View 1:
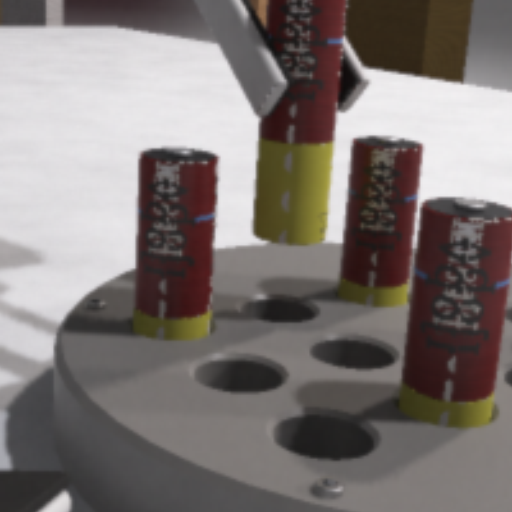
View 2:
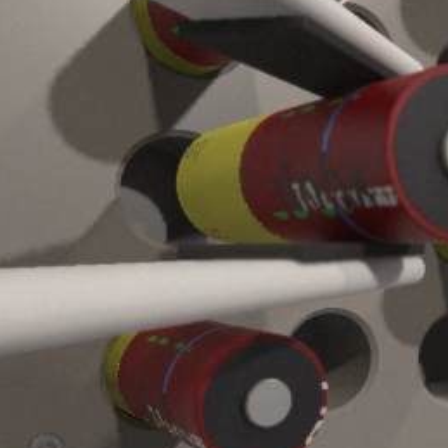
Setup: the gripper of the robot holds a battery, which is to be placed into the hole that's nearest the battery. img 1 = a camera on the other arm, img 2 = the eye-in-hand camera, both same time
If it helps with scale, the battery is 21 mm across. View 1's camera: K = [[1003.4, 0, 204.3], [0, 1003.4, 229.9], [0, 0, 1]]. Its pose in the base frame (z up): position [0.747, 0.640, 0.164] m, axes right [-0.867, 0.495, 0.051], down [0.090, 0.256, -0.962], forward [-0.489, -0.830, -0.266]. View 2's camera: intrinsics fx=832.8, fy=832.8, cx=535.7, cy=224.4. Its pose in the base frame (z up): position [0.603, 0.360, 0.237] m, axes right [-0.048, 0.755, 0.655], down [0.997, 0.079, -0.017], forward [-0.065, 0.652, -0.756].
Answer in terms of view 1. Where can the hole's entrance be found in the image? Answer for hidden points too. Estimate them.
(278, 307)
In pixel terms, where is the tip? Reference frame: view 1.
(288, 235)
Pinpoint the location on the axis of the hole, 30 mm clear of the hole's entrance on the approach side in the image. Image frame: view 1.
(285, 207)
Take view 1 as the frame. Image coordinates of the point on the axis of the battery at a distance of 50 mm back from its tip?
(302, 57)
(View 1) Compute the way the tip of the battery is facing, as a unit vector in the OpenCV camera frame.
[-0.05, 0.96, 0.27]
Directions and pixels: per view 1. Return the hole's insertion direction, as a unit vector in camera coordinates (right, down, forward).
[-0.05, 0.96, 0.27]
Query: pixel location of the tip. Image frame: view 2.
(236, 185)
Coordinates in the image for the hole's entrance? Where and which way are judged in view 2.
(181, 190)
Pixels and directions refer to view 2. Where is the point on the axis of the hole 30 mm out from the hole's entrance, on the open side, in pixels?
(239, 182)
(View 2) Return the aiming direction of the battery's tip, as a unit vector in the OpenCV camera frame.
[-0.65, 0.02, 0.76]
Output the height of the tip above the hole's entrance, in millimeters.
22 mm
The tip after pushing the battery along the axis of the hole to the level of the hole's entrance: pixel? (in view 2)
(193, 191)
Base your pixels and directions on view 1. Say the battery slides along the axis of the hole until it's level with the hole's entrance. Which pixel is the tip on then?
(283, 310)
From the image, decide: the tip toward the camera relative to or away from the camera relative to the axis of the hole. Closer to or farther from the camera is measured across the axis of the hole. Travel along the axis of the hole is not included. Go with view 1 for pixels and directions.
Toward
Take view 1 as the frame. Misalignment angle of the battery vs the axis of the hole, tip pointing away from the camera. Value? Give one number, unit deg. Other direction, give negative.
0
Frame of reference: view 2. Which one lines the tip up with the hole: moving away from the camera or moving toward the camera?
Toward
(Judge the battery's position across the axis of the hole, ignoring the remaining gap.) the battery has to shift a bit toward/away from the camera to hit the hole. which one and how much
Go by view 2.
toward, 2 mm
